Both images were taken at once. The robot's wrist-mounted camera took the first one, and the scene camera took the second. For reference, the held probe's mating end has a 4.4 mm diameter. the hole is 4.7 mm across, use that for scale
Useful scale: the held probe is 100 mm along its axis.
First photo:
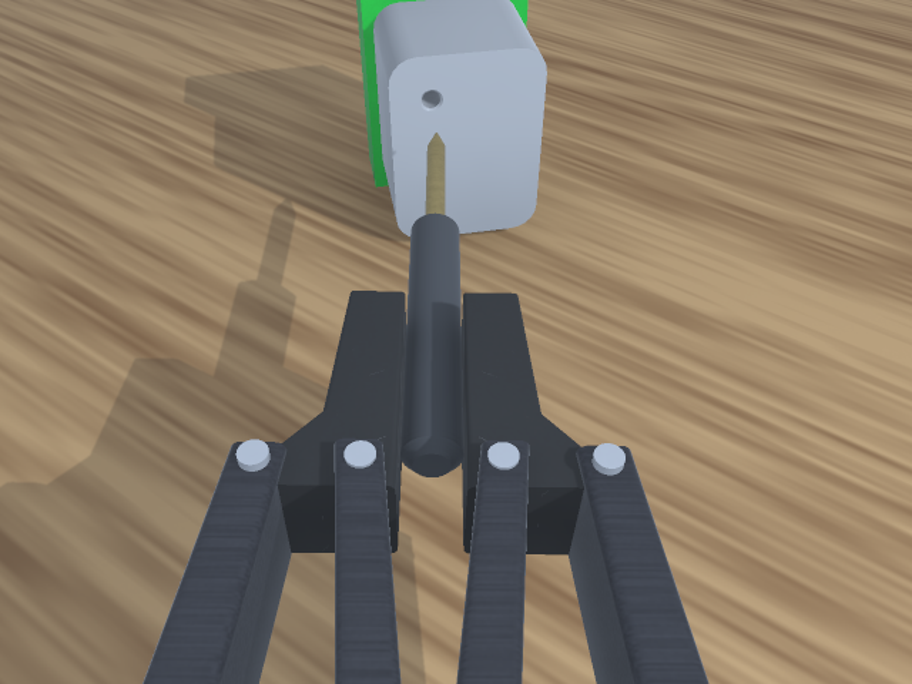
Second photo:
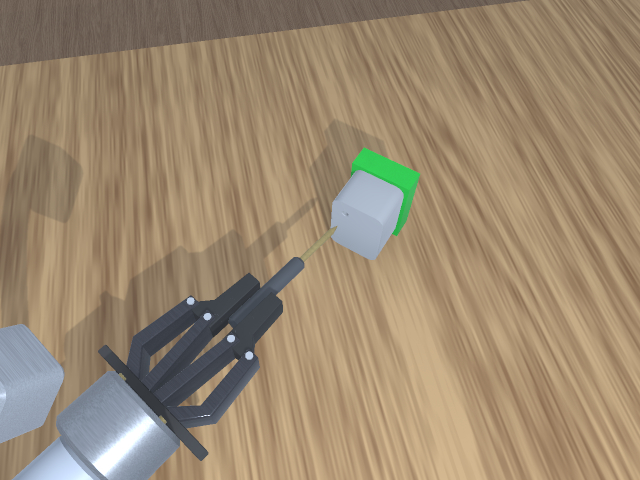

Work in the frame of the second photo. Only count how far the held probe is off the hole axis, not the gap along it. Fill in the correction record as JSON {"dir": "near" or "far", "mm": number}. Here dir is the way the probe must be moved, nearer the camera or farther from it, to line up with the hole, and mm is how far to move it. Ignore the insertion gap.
{"dir": "near", "mm": 3.6}

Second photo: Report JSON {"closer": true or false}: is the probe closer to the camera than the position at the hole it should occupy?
{"closer": false}

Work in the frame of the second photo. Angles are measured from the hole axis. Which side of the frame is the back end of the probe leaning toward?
Left

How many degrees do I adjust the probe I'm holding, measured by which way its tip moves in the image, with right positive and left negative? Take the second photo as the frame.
-10°
